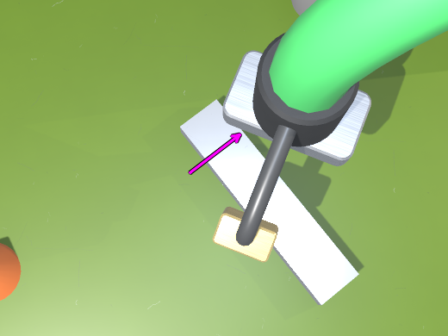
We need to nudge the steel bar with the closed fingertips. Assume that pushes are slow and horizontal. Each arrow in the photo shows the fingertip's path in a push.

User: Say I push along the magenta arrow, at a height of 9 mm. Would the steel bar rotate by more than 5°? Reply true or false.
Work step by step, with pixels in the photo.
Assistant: The push goes from (190, 172) to (239, 134).
In the photo, it goes mostly right.
The center of mass is at (266, 200).
The push's line passes above the center of mass.
Pushing right, above the center of mass, turns it clockwise.
Answer: true
